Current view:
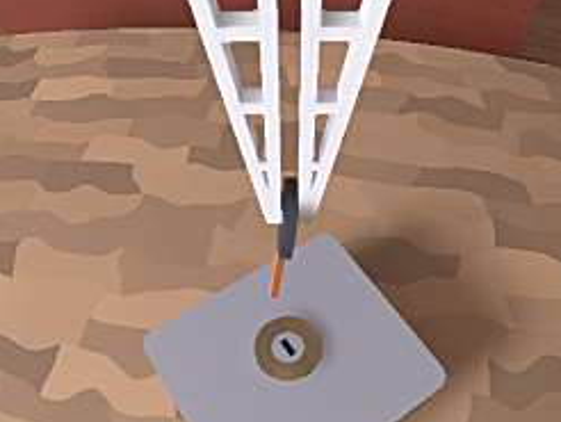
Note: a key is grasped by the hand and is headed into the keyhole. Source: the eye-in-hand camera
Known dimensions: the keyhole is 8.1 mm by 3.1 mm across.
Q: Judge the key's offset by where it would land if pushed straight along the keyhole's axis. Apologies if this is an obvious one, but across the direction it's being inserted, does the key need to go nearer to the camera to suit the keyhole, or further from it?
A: nearer
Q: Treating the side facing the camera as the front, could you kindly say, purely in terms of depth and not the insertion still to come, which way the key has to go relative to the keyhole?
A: Toward the front
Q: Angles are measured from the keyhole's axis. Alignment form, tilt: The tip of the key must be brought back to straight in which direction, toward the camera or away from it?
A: The tip must be brought back 6° away from the camera.
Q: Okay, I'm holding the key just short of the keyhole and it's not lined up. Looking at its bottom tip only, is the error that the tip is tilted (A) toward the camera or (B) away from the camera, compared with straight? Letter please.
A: A
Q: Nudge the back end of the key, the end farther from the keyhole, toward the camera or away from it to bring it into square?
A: Toward the camera
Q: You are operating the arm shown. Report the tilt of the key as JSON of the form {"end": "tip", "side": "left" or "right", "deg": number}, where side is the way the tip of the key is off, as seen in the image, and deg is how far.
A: {"end": "tip", "side": "left", "deg": 7}
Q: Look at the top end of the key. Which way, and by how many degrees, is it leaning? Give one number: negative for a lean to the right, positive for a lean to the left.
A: -7°
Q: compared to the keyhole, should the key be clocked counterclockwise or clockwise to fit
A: counterclockwise
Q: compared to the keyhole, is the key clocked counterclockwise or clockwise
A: clockwise
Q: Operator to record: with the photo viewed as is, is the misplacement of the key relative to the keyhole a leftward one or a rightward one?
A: Leftward
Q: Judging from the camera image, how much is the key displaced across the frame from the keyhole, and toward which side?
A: 5 mm toward the left
